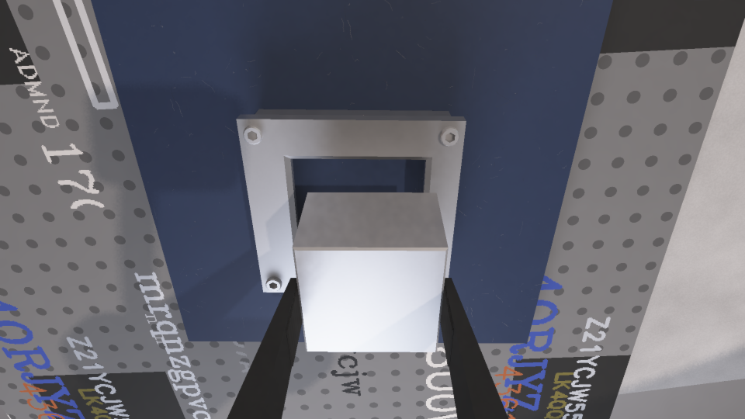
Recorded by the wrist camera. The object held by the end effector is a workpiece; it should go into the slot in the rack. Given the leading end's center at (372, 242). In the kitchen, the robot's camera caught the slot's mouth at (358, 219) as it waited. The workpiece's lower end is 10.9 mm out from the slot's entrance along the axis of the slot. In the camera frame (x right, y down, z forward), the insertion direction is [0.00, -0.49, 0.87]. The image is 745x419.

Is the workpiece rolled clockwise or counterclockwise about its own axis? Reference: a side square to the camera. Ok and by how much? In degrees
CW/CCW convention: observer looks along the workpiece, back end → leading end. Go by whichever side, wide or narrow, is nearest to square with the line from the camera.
2 degrees counterclockwise

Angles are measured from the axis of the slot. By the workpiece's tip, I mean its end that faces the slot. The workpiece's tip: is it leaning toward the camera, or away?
toward

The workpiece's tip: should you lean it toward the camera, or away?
away

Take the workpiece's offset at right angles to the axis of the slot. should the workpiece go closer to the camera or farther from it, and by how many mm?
closer to the camera, 3 mm

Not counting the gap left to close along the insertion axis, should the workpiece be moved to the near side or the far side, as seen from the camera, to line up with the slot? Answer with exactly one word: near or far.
near

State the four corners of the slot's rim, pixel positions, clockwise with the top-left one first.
(289, 160), (426, 161), (418, 270), (300, 269)

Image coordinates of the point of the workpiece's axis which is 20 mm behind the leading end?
(371, 277)

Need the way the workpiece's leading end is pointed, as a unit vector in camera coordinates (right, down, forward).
[0.01, -0.53, 0.85]

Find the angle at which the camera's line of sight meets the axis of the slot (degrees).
32

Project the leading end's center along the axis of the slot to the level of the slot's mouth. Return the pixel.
(372, 227)

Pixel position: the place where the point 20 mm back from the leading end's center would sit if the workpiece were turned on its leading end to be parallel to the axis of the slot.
(371, 275)

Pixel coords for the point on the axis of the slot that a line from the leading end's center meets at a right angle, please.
(357, 234)

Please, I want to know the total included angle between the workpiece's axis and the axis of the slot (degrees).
3
